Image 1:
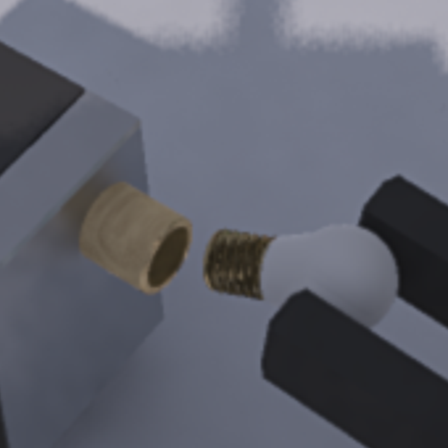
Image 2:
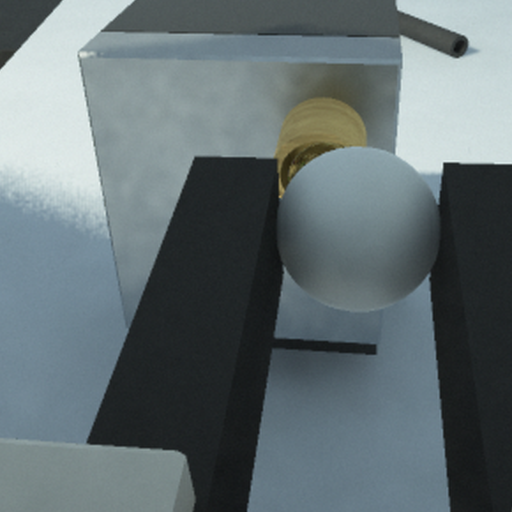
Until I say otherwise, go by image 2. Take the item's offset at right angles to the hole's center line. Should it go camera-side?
No.
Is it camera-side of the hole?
Yes.
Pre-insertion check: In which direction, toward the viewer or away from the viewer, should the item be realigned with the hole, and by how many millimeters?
Away from the viewer, 7 mm
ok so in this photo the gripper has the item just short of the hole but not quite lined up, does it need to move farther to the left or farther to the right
farther to the left
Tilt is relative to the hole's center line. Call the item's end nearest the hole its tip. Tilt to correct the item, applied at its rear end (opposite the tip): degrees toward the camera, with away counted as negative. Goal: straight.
-17°
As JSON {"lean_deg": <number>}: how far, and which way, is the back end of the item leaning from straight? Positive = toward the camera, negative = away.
{"lean_deg": 17}
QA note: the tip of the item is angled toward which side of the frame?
Left
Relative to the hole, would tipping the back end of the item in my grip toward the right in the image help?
No
